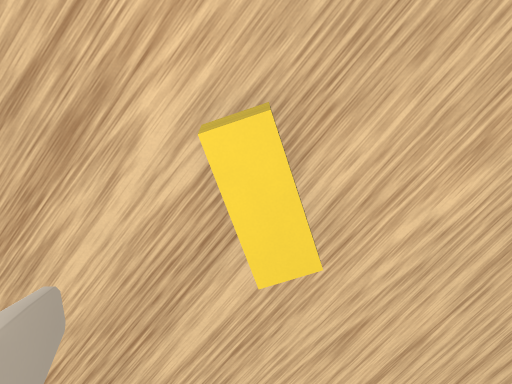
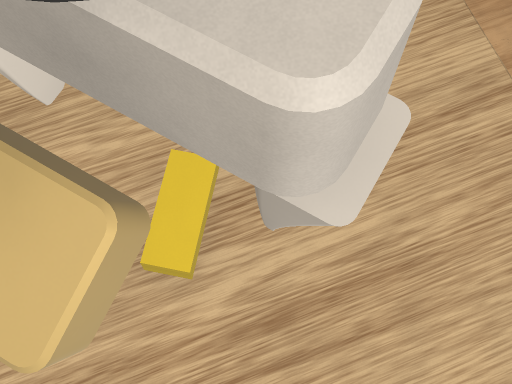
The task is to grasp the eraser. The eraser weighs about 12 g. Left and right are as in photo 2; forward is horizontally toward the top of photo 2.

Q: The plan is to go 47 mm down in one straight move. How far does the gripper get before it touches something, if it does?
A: All the way
